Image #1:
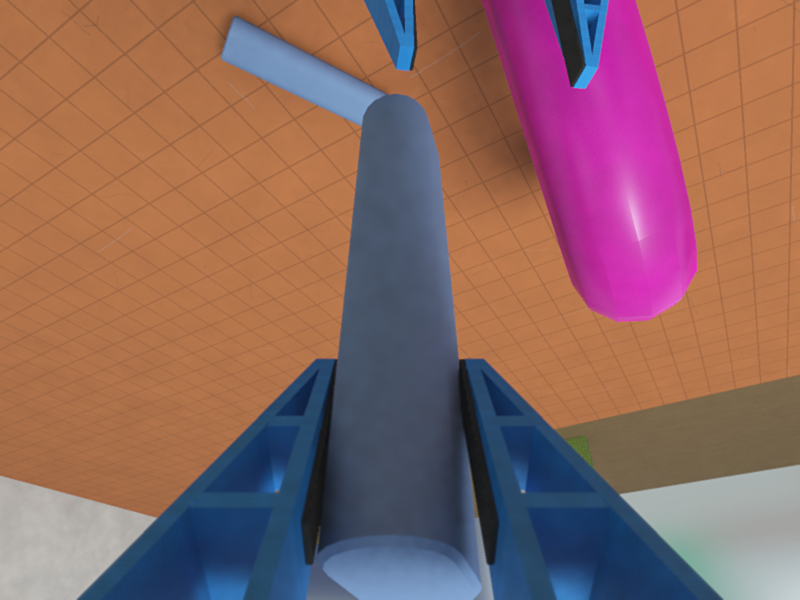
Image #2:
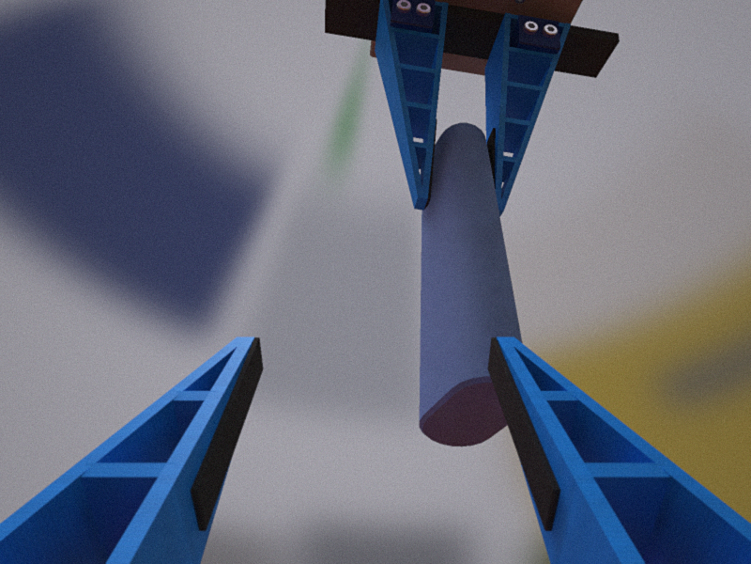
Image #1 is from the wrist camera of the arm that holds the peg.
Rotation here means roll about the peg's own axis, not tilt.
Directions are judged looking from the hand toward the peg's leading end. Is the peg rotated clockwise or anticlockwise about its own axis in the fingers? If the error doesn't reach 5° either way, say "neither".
Anticlockwise
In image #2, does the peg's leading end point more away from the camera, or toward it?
Toward
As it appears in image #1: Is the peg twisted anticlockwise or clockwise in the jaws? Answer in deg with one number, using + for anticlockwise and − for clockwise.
17
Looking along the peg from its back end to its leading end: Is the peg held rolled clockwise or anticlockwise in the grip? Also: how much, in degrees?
Anticlockwise, 17°
